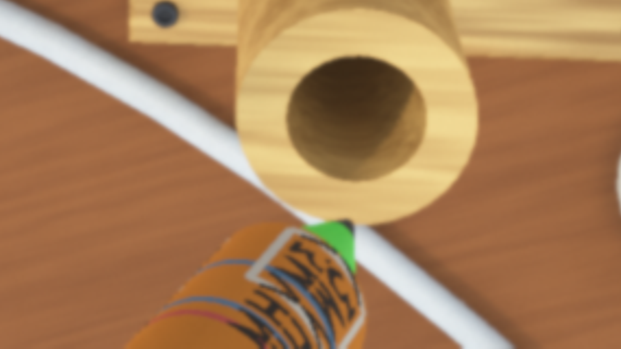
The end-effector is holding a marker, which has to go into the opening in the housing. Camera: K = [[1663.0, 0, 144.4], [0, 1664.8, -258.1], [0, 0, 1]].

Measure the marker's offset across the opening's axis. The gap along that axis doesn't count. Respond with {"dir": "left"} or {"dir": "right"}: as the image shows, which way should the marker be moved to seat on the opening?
{"dir": "right"}

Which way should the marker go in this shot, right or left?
It should go right.

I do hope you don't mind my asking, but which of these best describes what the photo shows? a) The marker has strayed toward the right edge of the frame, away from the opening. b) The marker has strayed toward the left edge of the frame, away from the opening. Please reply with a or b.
b

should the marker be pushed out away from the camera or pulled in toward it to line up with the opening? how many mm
pushed out away from the camera, 1 mm

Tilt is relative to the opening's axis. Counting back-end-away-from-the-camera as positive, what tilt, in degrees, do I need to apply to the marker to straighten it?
11 degrees

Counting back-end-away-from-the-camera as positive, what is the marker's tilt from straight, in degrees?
-11 degrees

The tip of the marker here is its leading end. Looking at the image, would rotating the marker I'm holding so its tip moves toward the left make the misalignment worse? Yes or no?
No

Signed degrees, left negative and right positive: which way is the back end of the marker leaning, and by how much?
-19°
